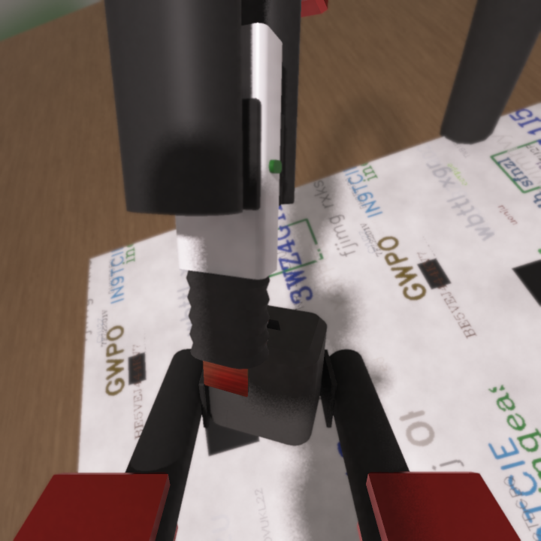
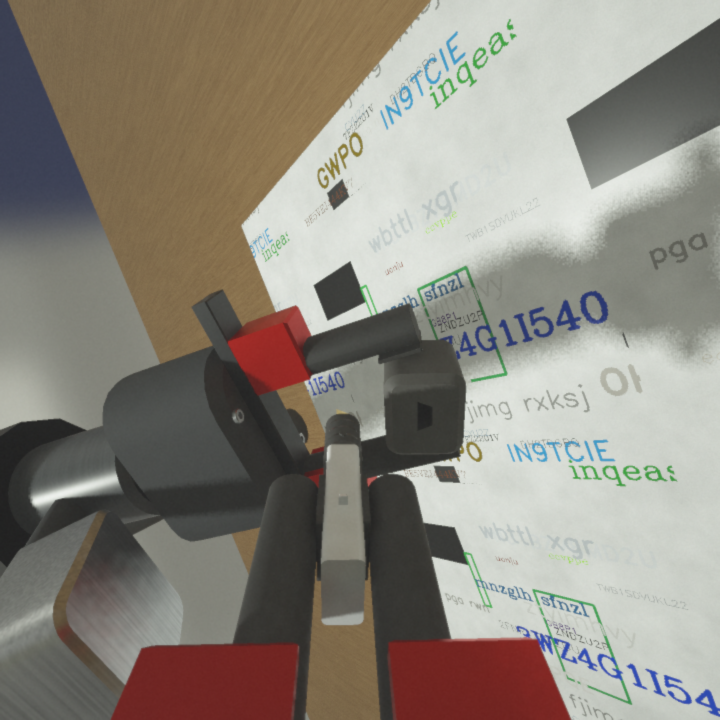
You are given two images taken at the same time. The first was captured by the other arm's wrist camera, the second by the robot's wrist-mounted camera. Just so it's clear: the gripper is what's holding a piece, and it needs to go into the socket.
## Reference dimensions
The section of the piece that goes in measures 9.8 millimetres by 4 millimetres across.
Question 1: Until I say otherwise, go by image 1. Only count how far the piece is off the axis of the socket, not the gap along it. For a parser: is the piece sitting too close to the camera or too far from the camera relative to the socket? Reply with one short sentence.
It is too close to the camera.
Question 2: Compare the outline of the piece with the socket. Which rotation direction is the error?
Clockwise
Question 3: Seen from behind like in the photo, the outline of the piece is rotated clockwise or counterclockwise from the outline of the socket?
clockwise
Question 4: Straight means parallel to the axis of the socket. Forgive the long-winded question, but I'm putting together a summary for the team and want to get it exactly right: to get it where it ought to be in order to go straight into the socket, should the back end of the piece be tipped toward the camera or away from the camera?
Toward
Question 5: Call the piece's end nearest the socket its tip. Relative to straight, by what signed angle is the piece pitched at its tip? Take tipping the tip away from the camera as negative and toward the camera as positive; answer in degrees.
+6°
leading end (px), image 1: [230, 385]
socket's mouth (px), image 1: [264, 322]
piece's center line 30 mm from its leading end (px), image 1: [227, 238]
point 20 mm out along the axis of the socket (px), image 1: [265, 254]
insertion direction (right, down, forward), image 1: [-0.02, 0.93, 0.38]
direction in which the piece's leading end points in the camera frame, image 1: [-0.02, 0.96, 0.27]
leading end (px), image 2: [342, 422]
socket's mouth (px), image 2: [425, 416]
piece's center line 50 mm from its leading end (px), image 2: [342, 551]
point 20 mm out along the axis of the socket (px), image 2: [430, 458]
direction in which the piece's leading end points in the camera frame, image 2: [-0.04, -0.39, 0.92]
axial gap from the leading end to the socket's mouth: 0.5 mm
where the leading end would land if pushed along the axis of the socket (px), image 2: [342, 421]
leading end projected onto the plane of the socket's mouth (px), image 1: [230, 387]
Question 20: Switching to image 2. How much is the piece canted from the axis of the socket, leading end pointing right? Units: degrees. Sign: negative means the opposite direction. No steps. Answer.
-6
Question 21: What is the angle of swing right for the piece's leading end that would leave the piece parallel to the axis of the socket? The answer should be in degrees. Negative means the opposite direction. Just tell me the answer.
6
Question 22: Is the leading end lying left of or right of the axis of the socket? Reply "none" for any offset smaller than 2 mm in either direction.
left
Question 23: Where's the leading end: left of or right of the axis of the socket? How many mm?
left, 25.5 mm
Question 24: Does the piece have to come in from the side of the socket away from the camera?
Yes
